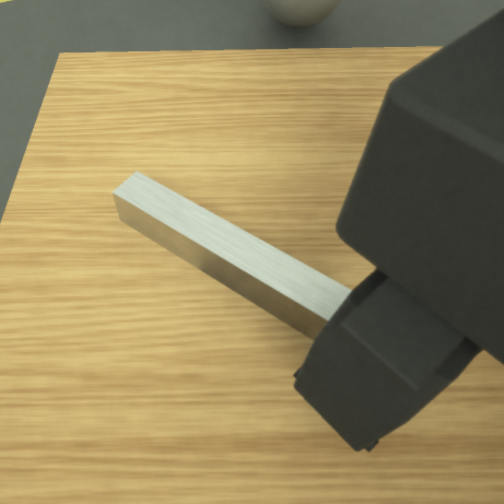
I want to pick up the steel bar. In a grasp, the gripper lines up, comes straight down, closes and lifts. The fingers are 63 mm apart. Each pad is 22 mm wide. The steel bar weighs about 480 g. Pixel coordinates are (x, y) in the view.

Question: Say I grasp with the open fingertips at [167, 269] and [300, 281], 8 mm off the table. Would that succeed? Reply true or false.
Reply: false
